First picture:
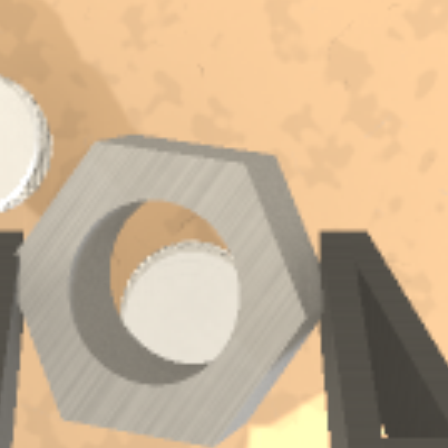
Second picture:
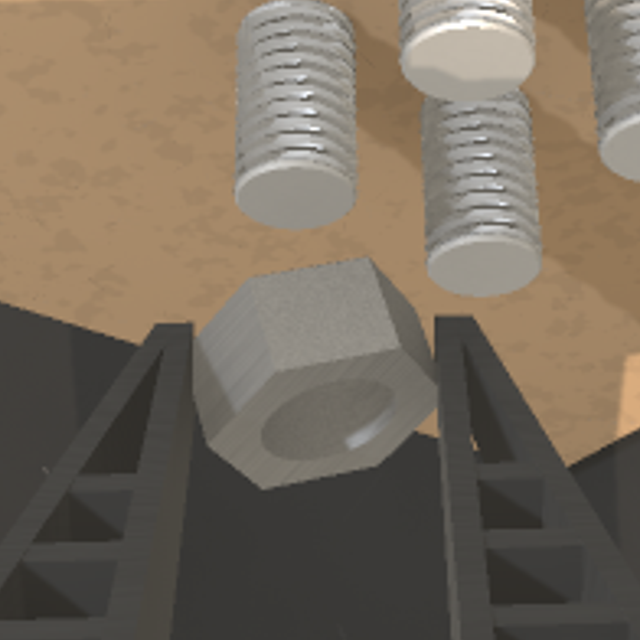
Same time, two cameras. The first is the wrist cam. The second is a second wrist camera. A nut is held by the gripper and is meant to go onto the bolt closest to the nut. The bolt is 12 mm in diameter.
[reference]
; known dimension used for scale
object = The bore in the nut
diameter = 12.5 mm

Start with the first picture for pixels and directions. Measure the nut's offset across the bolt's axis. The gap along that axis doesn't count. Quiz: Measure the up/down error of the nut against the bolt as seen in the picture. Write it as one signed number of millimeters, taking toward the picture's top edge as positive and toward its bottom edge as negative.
+4.0 mm
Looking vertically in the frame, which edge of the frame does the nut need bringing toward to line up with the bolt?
The bottom edge
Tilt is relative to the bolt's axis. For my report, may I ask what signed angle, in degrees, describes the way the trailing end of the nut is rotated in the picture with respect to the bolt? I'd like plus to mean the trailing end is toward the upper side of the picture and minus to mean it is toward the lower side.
-4.2°
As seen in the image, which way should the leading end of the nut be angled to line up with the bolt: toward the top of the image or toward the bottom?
bottom
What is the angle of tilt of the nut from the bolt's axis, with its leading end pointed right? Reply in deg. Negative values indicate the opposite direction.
15.2
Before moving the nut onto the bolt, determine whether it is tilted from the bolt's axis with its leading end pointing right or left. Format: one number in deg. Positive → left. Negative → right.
-15.2
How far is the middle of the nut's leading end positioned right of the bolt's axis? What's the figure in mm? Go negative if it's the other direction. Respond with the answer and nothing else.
-0.2
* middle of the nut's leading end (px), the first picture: x=190, y=275
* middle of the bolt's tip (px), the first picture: x=192, y=323
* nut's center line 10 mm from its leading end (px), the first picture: x=153, y=291
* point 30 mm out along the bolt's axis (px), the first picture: x=195, y=349
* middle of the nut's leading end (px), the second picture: x=300, y=327
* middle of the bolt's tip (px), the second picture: x=295, y=199
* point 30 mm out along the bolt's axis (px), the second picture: x=294, y=498
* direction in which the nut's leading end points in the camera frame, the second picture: [-0.29, -0.72, 0.62]
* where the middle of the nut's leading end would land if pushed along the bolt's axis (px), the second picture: x=300, y=221
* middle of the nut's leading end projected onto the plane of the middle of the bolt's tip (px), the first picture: x=189, y=270
